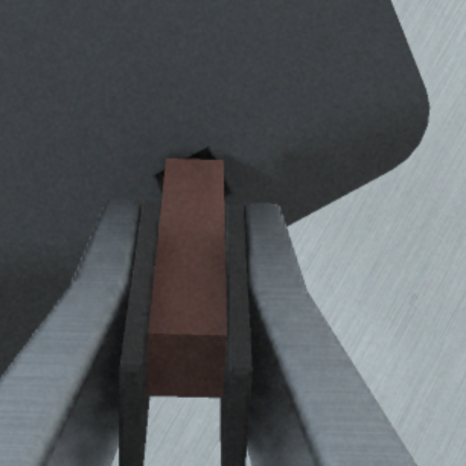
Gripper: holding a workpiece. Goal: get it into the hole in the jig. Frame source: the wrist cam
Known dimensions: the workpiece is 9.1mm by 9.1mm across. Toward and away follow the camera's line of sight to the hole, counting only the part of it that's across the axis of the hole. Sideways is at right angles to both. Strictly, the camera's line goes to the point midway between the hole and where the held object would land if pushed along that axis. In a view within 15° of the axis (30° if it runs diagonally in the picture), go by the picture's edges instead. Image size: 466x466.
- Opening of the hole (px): (194, 185)
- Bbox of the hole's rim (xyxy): [155, 148, 231, 221]
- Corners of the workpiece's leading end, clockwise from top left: (166, 158), (223, 160), (220, 210), (164, 208)
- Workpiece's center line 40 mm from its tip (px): (186, 359)
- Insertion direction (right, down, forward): [-0.24, -0.27, 0.93]
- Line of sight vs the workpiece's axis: 30.5°
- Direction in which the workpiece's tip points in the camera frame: [-0.02, -0.34, 0.94]
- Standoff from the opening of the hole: 1.4 mm
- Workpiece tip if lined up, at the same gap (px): (195, 189)
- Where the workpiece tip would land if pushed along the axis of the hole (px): (192, 180)

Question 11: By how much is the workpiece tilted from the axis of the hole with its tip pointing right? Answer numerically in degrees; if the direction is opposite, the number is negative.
+12.9

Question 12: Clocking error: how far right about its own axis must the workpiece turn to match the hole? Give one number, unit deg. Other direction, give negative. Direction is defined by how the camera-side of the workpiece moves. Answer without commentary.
-26.6

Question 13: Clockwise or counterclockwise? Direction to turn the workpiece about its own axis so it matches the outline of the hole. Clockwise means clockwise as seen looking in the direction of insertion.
Counterclockwise

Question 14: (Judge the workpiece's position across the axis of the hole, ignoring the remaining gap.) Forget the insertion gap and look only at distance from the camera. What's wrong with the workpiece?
Too close to the camera.

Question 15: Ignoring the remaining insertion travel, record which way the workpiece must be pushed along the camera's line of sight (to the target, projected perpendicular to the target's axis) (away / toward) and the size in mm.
Away, 0.9 mm
